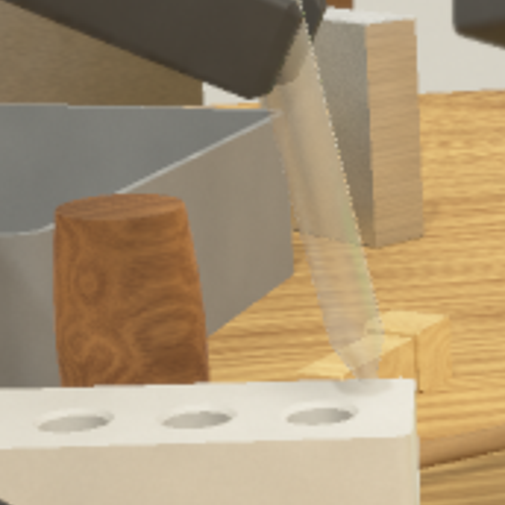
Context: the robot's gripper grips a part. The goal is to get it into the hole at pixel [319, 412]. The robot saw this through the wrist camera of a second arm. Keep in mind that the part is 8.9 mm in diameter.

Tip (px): (369, 384)
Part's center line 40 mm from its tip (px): (306, 143)
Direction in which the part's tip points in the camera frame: [0.20, 0.91, 0.37]
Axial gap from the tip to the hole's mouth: 0.2 cm
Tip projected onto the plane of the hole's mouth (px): (369, 395)
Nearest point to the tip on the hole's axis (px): (318, 400)
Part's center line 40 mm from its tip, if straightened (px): (356, 135)
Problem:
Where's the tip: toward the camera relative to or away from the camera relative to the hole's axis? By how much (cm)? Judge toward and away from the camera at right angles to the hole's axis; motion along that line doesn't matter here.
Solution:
Away, 0.8 cm
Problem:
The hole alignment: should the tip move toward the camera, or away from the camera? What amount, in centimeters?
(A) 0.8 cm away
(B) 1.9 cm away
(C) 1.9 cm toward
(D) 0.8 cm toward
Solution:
D
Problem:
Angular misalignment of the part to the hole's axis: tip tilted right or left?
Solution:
Right
